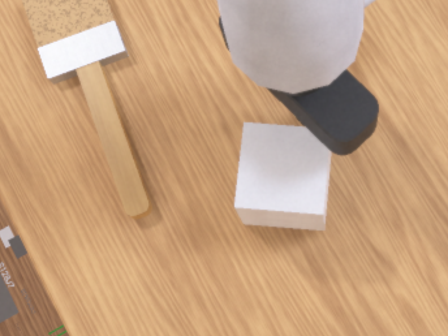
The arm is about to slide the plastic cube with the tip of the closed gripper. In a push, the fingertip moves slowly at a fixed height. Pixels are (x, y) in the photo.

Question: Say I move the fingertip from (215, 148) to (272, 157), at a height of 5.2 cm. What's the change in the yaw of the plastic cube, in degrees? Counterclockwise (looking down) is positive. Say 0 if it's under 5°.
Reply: -15

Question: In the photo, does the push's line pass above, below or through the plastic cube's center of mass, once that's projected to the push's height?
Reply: Above it

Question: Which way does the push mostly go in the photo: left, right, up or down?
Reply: right
